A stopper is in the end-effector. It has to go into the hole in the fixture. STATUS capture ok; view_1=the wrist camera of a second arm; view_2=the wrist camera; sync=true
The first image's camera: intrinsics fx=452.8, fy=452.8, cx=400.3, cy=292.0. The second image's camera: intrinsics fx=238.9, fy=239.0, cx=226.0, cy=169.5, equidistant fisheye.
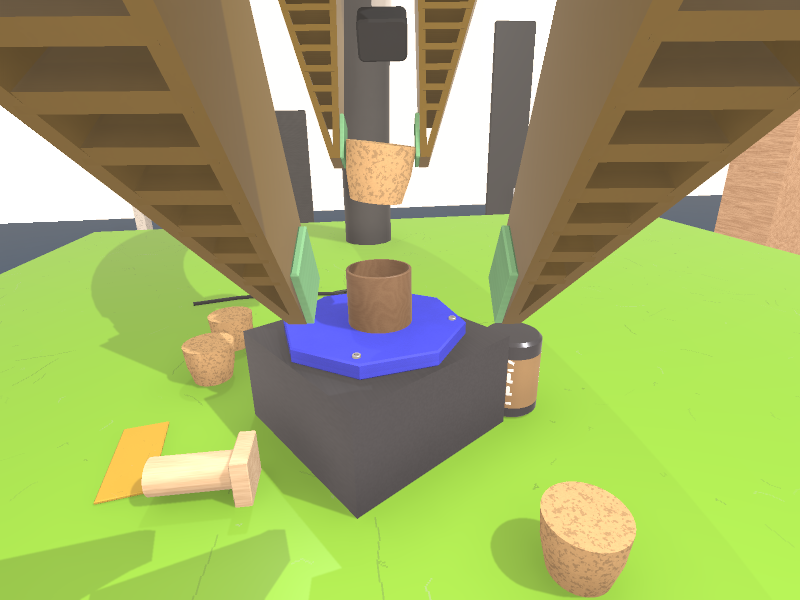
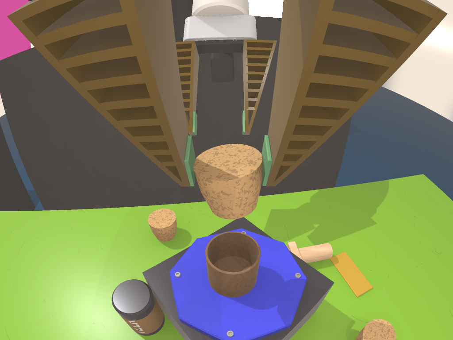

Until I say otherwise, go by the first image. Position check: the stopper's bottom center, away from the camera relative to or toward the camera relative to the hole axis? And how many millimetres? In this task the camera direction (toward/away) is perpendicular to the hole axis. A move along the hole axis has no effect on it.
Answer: Toward, 4.9 mm

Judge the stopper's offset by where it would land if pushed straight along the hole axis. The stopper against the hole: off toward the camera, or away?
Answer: toward the camera
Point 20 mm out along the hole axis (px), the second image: x=233, y=230
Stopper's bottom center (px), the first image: x=376, y=200

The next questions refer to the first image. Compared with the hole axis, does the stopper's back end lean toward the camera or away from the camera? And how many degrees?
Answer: 0°
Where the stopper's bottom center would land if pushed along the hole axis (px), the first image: x=378, y=270
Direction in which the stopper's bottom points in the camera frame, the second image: [0.13, 0.83, 0.54]
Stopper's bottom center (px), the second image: x=233, y=202
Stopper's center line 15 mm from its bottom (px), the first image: x=378, y=170
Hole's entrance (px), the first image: x=378, y=267

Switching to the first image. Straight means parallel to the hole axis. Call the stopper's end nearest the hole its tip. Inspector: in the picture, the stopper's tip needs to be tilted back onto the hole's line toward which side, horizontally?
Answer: Right
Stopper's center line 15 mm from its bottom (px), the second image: x=230, y=181
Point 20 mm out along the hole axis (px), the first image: x=377, y=232
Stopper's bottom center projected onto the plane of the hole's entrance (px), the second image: x=232, y=245
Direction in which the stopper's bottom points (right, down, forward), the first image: [-0.11, 0.94, 0.33]
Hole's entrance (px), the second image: x=233, y=251
